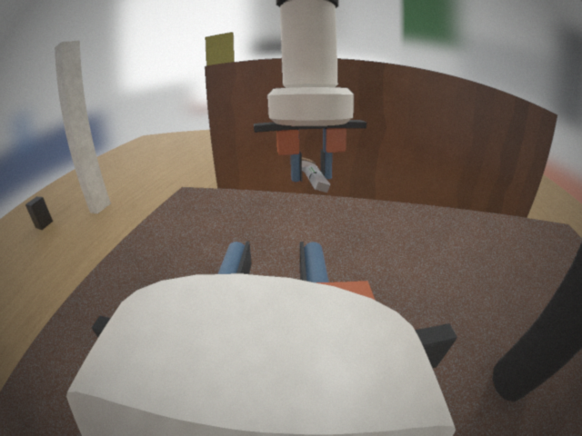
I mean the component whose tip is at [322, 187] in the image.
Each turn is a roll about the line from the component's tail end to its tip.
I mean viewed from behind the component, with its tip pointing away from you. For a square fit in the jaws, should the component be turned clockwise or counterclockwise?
clockwise
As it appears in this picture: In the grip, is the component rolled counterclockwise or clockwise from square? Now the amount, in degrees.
19.9 degrees clockwise
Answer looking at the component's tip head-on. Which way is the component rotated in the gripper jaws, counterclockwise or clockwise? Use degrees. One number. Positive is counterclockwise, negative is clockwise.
-19.9
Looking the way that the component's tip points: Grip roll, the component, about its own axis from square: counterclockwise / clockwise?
counterclockwise
